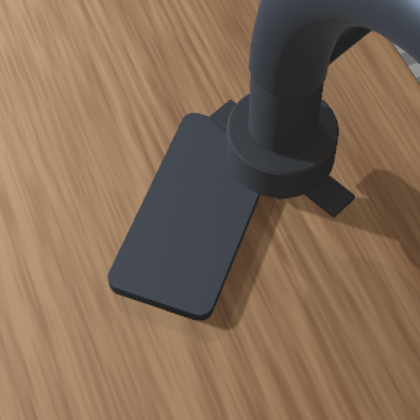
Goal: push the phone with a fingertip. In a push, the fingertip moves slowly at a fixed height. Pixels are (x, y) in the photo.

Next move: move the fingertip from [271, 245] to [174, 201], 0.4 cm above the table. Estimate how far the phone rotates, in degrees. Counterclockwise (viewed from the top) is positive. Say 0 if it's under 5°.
0
